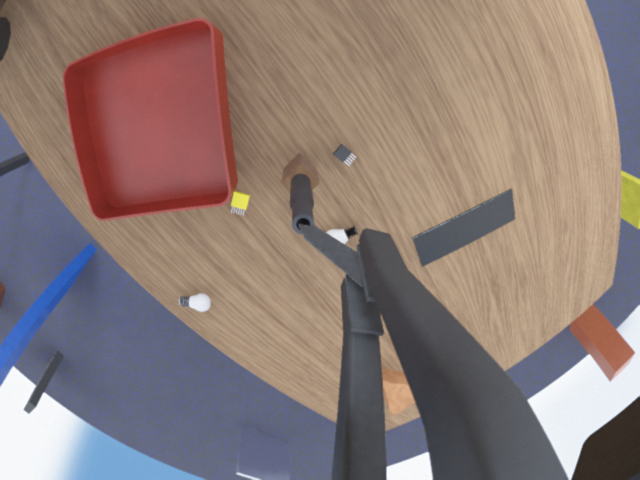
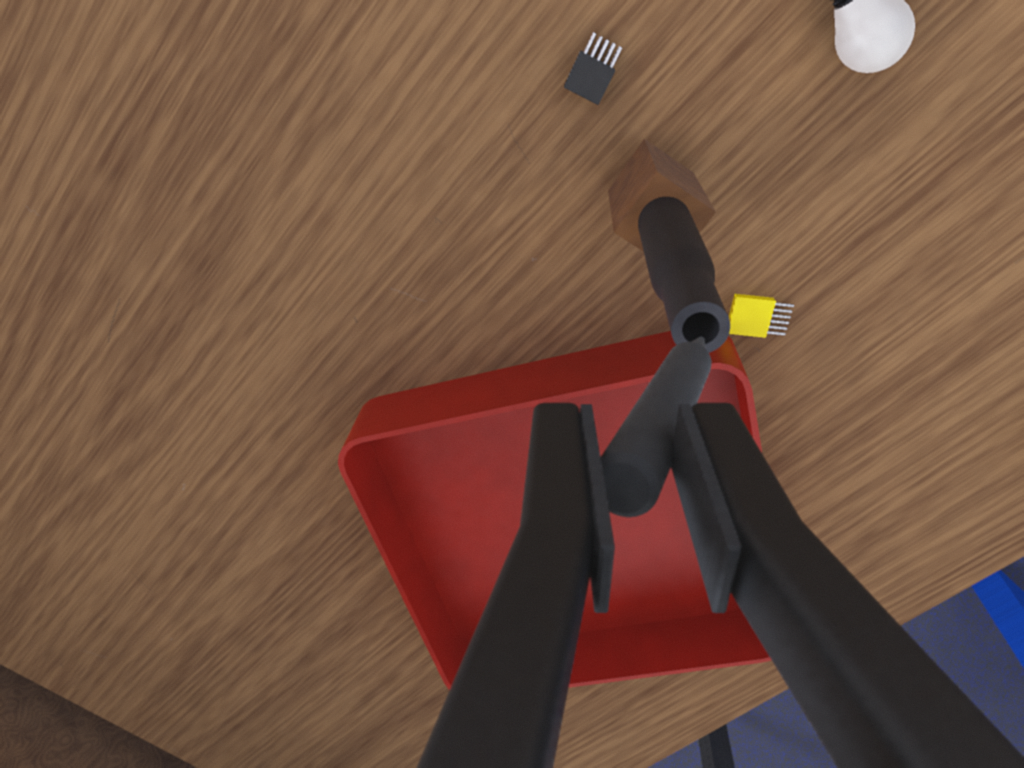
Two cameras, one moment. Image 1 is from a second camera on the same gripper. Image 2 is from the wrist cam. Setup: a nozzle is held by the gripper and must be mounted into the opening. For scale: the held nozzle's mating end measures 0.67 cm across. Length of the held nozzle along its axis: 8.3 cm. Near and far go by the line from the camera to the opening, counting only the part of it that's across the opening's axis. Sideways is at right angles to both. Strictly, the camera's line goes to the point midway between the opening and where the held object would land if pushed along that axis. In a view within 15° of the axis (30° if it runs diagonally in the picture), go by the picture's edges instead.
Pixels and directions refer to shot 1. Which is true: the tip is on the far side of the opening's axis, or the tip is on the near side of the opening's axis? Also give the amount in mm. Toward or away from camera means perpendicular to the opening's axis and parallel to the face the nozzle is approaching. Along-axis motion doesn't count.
Near side, 0.4 mm
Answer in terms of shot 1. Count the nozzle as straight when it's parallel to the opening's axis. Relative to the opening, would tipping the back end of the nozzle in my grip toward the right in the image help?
No
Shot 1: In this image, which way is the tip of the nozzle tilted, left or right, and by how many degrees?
Left, 16 degrees
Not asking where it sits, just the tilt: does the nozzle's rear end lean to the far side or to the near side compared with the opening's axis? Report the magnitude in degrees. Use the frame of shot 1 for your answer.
Near side, 13°
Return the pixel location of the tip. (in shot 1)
(299,225)
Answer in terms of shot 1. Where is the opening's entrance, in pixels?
(303,224)
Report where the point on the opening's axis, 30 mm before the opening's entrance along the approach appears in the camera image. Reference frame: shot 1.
(305,251)
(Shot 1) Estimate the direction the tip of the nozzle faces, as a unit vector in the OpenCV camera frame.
[-0.34, -0.26, 0.91]
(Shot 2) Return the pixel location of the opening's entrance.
(700,328)
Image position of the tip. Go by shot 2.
(701,339)
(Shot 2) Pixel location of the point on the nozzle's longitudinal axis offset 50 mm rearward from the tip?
(665,406)
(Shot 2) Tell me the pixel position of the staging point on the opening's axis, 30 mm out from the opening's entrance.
(724,396)
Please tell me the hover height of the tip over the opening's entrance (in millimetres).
1.4 mm
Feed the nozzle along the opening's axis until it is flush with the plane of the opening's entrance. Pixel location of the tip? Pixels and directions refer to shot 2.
(700,336)
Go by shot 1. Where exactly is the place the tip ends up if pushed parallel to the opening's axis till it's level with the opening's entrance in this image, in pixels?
(299,224)
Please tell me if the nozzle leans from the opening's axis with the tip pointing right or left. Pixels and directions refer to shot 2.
Right
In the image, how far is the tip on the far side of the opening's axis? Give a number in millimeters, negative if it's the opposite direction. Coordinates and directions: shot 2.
1.9
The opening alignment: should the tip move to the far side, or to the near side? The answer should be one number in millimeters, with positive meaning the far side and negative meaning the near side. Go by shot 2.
-1.9
